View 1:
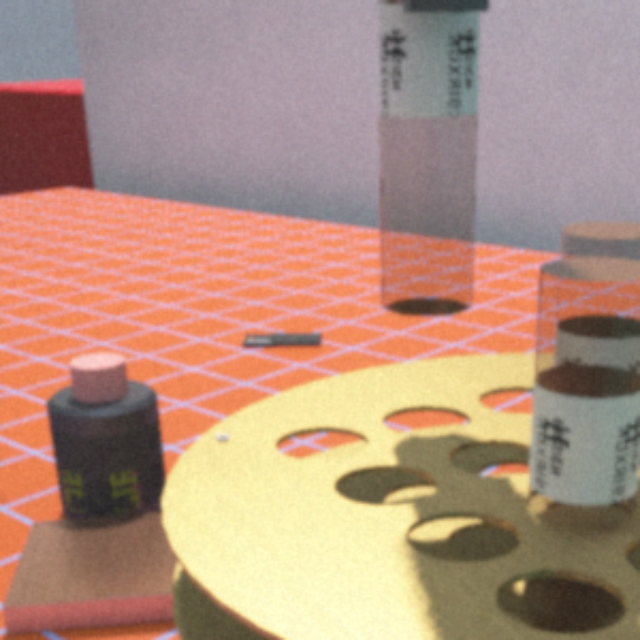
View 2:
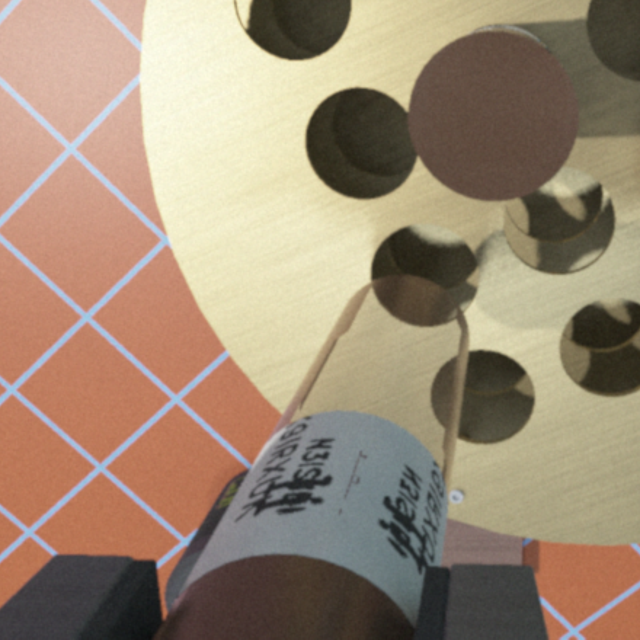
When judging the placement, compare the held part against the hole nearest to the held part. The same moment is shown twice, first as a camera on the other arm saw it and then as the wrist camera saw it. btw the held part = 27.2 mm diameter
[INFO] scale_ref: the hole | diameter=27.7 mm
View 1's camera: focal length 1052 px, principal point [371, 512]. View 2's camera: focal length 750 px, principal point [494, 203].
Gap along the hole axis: 35.5 mm
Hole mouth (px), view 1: [426, 420]
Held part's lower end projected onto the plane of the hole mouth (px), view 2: [424, 276]
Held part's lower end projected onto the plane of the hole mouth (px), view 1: [426, 420]
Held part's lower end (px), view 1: [426, 307]
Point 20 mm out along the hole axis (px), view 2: [414, 306]
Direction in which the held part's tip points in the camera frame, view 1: [0.02, 0.91, 0.42]
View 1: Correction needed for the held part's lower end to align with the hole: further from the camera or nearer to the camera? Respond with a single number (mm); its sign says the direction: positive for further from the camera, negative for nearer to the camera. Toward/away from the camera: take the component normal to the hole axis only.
0.0
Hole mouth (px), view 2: [424, 276]
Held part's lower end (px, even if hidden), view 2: [404, 335]
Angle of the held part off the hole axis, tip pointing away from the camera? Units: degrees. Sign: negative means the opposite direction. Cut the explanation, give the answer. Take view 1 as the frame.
0
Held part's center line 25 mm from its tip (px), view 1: [427, 221]
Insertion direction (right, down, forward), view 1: [0.02, 0.91, 0.42]
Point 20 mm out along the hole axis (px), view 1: [427, 357]
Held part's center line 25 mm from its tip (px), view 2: [384, 395]
